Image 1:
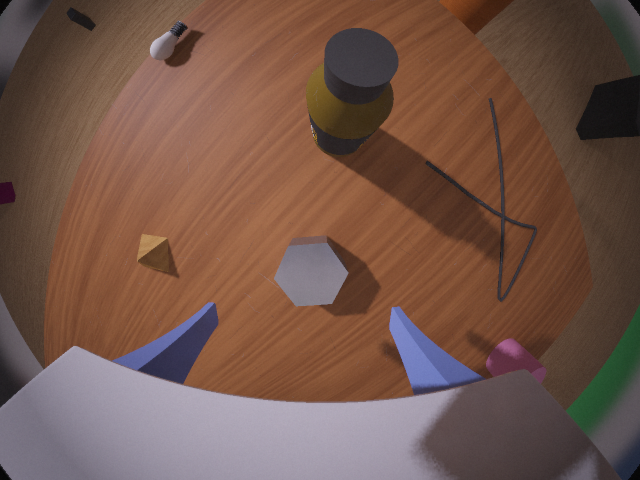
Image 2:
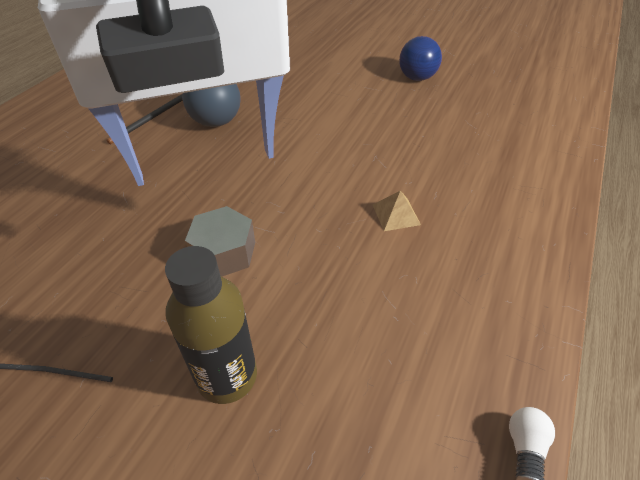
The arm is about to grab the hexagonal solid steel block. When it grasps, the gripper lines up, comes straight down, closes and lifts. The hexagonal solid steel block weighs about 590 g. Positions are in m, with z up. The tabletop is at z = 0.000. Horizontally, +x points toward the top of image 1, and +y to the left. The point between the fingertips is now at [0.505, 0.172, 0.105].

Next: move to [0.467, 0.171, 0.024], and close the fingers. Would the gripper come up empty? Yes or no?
Yes

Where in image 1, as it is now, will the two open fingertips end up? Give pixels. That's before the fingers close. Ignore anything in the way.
[258, 306] and [363, 308]

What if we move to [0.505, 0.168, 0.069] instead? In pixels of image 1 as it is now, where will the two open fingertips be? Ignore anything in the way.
[241, 288] and [381, 290]

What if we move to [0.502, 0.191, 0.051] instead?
[221, 281] and [345, 285]

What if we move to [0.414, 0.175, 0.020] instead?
[261, 349] and [355, 352]

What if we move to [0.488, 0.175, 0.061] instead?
[238, 304] and [368, 307]

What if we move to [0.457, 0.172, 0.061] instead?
[248, 338] and [369, 341]

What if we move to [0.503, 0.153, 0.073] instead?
[261, 294] and [404, 294]

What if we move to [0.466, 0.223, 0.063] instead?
[188, 323] and [302, 334]

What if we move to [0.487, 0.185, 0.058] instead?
[227, 302] and [353, 306]
